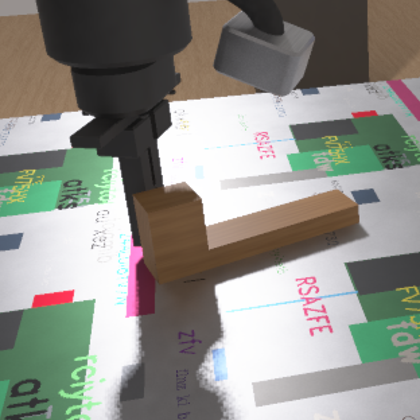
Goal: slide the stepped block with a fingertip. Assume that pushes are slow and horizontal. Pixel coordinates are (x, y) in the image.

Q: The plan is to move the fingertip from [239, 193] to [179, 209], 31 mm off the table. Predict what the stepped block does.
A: It slides along with almost no turn.
